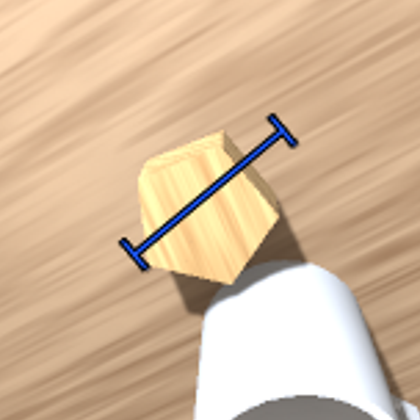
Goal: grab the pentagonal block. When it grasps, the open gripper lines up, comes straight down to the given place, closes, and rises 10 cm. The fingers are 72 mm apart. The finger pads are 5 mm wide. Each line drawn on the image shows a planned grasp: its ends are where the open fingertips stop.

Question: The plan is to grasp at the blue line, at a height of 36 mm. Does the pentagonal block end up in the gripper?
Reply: No.
